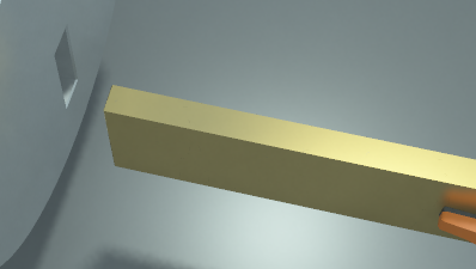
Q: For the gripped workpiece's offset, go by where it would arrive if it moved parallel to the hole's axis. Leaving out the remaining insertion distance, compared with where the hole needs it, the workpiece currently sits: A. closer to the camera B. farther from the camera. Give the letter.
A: A
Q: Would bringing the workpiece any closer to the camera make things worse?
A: Yes
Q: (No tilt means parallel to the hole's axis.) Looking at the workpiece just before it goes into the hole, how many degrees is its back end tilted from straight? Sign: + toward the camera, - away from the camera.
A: +2°
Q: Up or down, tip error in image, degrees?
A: Down 4°
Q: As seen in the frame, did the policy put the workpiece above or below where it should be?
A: Below
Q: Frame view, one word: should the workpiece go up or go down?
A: up
